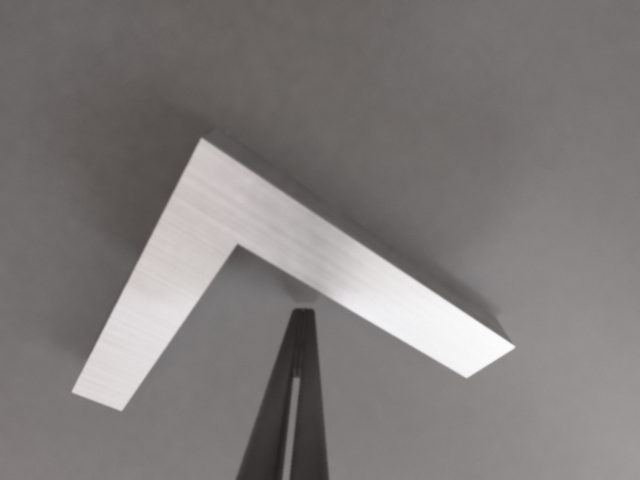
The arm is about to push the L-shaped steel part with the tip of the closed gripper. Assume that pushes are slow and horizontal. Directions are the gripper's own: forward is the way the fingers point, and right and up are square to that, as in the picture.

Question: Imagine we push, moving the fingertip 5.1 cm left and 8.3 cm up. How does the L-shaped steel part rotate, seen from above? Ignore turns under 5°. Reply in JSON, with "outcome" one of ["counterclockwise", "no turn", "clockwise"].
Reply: {"outcome": "counterclockwise"}
